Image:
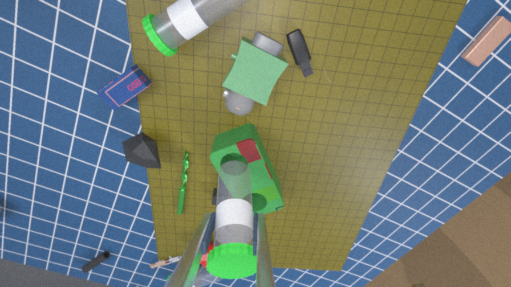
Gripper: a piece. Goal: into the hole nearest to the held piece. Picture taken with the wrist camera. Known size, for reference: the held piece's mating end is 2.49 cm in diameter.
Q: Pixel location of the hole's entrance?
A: (233, 164)

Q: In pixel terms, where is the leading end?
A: (234, 171)

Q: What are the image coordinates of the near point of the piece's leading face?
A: (235, 160)

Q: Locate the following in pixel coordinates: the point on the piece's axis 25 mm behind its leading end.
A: (234, 195)

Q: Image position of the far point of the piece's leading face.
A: (233, 180)

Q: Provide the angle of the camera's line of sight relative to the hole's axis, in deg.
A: 35

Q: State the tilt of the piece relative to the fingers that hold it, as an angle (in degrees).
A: 26

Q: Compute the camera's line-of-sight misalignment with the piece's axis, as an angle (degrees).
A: 45

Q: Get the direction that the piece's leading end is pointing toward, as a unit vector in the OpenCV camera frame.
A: [-0.06, -0.63, 0.77]

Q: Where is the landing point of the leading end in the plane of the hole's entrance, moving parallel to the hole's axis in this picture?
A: (235, 153)

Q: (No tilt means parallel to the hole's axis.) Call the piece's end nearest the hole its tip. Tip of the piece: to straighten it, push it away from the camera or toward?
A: Away

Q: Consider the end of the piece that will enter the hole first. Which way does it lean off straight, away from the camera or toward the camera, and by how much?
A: Toward the camera, 9°

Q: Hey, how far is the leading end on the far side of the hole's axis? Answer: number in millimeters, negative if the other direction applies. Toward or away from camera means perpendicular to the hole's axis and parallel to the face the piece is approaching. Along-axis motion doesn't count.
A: -12

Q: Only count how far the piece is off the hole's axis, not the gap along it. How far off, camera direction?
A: 12 mm too close to the camera.
